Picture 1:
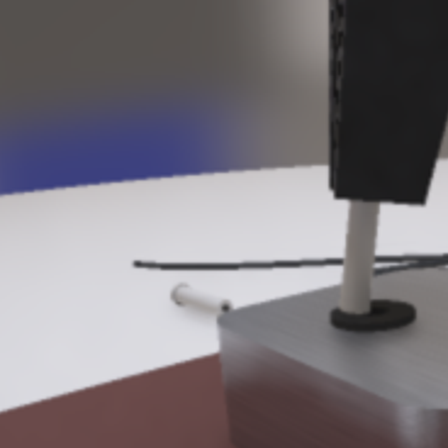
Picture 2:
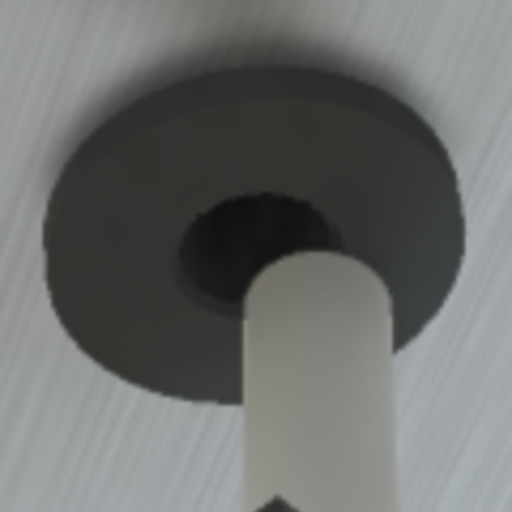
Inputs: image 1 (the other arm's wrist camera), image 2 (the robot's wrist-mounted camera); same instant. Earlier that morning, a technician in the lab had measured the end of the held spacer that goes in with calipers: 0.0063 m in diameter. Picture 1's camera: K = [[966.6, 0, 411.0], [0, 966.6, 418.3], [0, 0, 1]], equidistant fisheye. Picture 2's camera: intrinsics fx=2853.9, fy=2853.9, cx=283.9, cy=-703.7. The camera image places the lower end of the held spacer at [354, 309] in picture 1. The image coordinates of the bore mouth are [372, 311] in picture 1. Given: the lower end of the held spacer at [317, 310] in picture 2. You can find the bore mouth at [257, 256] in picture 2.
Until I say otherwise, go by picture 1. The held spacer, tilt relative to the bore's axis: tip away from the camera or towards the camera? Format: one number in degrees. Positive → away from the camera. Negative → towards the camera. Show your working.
If it were straight, the held spacer would be seen about 75° from end-on
It's seen about 76° from end-on
Its back end leans 76 - 75 = 1° away from the camera, so its tip points towards the camera
=> -1
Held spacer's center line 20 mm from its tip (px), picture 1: [363, 214]
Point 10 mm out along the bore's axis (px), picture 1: [370, 264]
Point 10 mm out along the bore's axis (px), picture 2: [282, 451]
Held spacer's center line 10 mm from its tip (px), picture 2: [320, 489]
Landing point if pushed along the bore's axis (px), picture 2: [315, 299]
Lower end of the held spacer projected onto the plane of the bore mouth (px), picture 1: [354, 312]
